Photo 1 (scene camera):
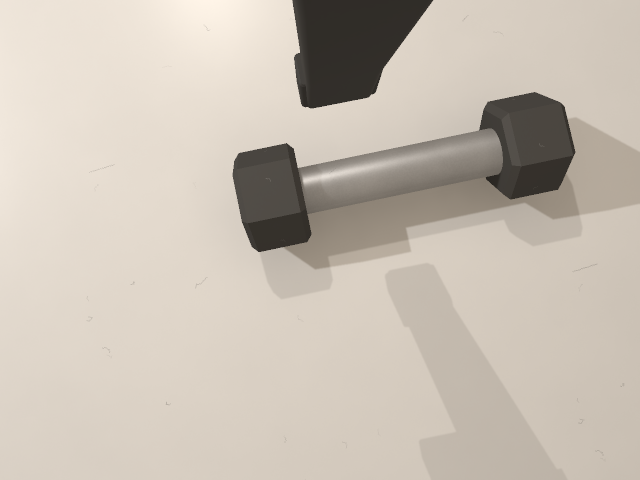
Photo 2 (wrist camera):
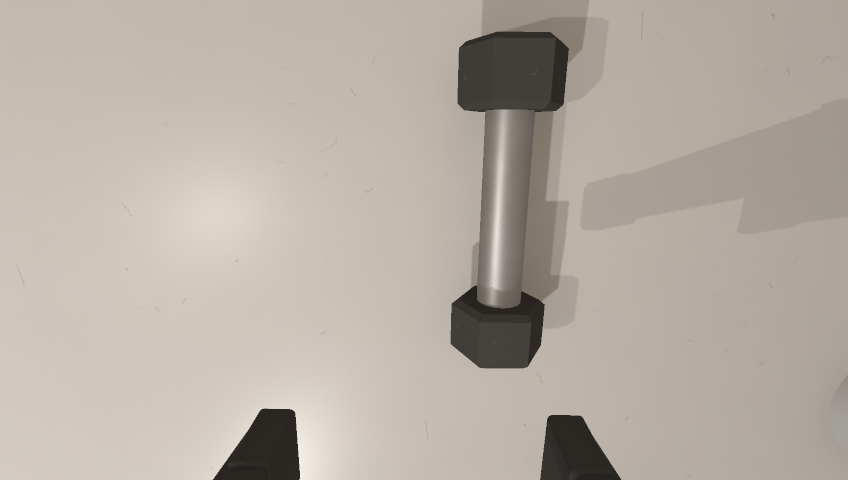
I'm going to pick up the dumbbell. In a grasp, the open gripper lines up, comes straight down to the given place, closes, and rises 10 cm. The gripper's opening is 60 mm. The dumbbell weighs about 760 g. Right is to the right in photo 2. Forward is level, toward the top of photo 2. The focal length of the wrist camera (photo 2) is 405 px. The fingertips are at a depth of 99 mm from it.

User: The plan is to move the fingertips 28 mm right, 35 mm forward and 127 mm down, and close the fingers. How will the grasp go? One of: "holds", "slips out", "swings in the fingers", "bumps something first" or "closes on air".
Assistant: holds

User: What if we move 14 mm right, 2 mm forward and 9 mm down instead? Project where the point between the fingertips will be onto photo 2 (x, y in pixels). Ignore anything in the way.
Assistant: [472, 416]

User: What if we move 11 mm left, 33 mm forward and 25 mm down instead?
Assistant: [381, 283]
